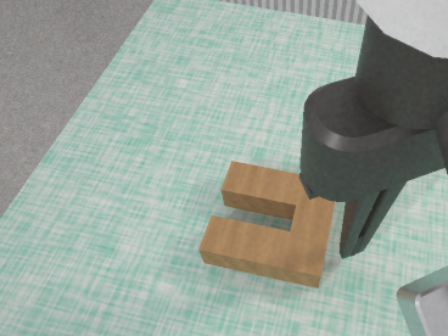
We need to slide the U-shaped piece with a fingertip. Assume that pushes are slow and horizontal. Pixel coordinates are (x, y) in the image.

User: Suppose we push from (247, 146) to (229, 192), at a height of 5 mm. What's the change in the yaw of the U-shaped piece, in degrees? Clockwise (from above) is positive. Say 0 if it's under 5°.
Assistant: -15
